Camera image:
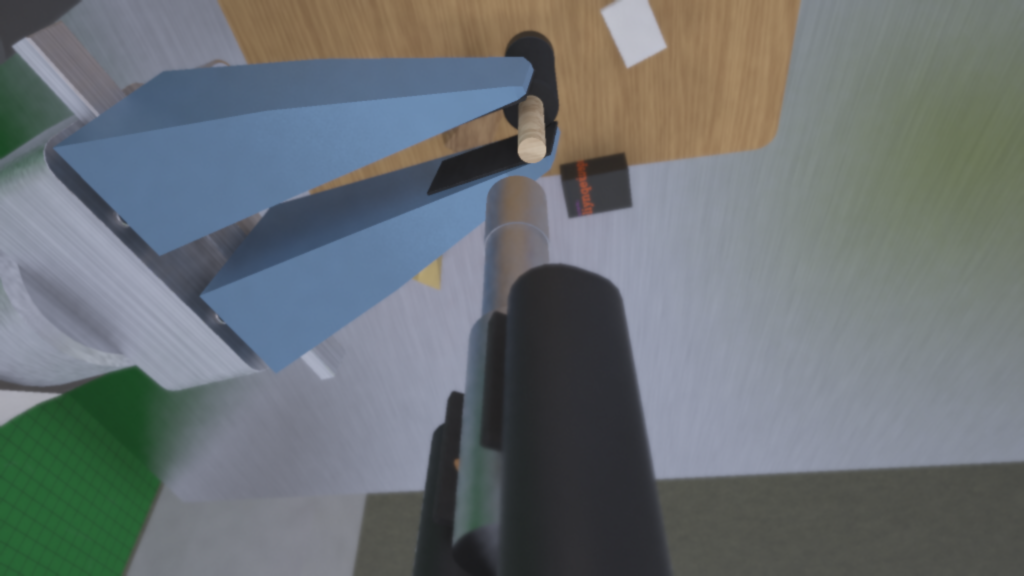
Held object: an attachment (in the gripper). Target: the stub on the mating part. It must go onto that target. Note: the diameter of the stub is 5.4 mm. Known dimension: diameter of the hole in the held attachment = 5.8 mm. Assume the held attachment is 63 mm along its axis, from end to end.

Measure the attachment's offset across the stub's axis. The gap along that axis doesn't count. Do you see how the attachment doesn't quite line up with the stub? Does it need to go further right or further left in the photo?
It needs to go further right.
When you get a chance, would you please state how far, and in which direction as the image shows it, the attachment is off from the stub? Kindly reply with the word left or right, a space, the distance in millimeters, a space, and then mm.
left 2.9 mm
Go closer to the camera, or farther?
Closer.
